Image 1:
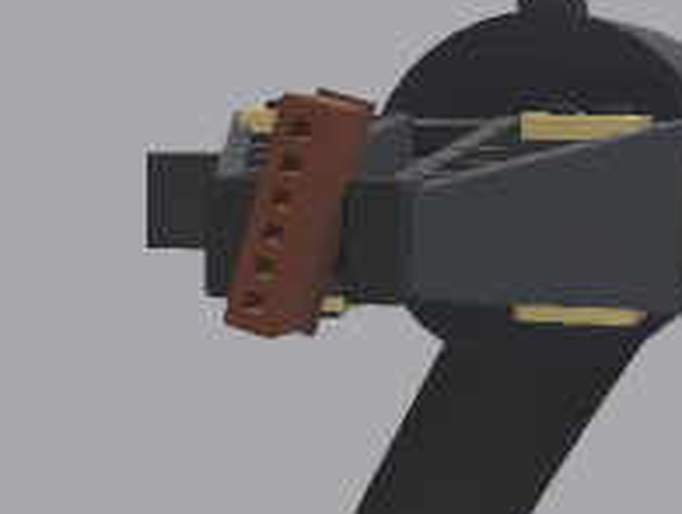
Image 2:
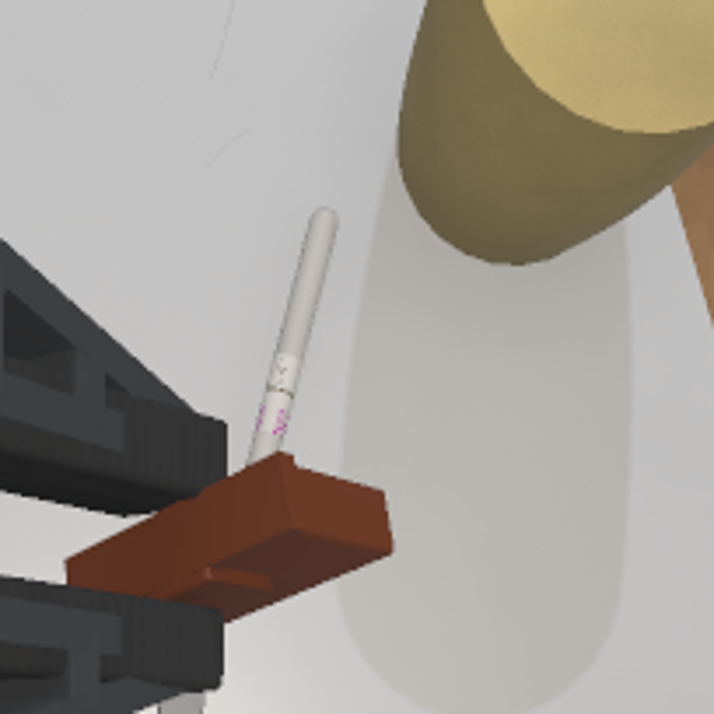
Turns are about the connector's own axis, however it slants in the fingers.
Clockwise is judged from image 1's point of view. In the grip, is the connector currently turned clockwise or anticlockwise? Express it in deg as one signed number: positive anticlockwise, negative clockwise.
-14
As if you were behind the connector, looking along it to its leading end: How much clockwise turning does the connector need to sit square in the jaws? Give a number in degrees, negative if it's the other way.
14
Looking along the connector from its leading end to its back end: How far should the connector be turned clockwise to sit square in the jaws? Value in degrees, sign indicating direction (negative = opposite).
-14
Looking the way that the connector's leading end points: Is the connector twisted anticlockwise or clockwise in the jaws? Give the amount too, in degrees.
anticlockwise, 14°
